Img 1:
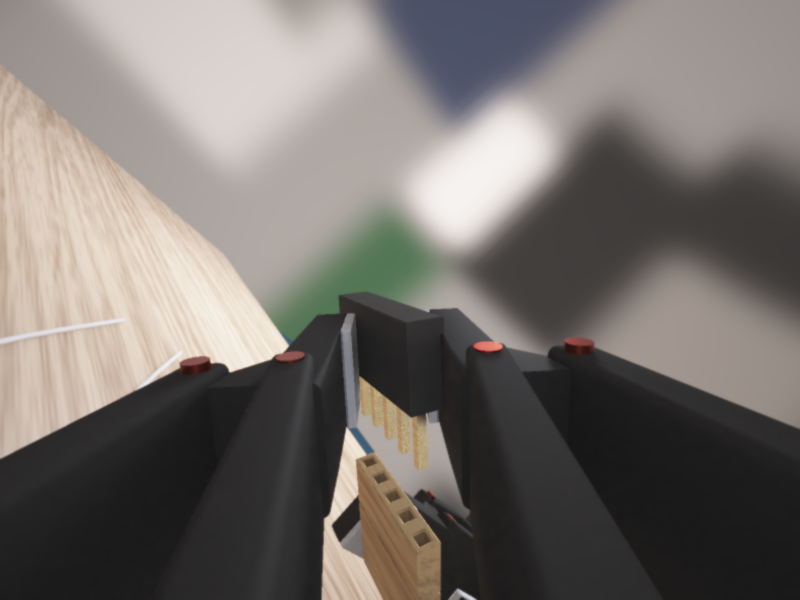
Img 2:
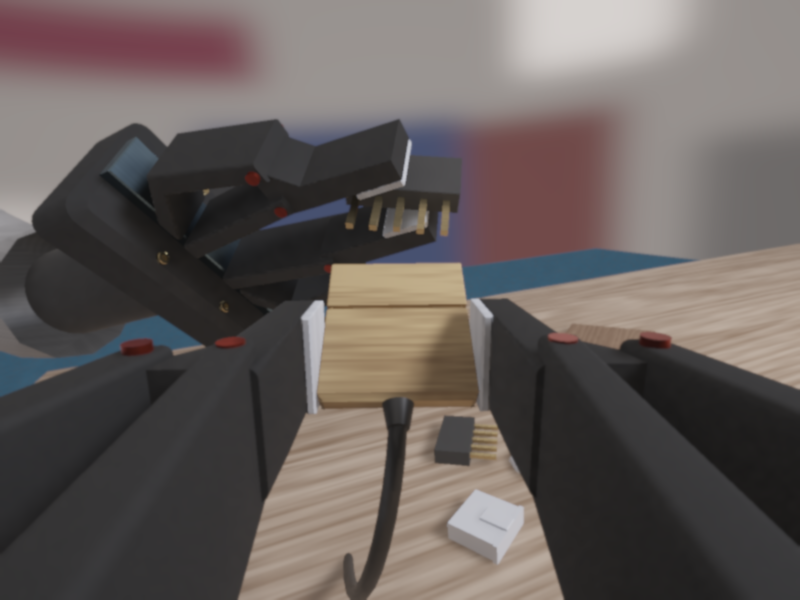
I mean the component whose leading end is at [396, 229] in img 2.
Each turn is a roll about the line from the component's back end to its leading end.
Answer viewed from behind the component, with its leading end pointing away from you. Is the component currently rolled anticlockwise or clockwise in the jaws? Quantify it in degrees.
25° anticlockwise
